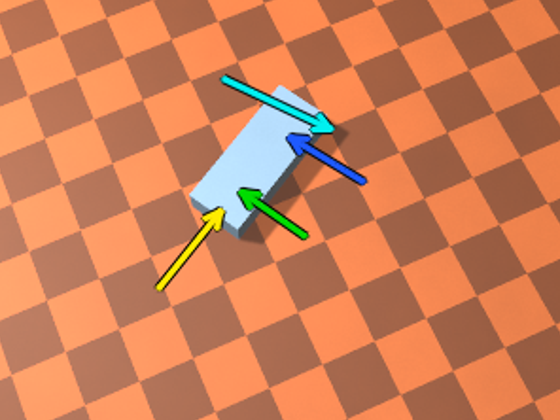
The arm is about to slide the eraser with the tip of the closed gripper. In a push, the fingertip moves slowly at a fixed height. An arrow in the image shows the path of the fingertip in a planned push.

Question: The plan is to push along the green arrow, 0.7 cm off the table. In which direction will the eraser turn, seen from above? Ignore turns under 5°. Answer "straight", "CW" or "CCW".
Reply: CW
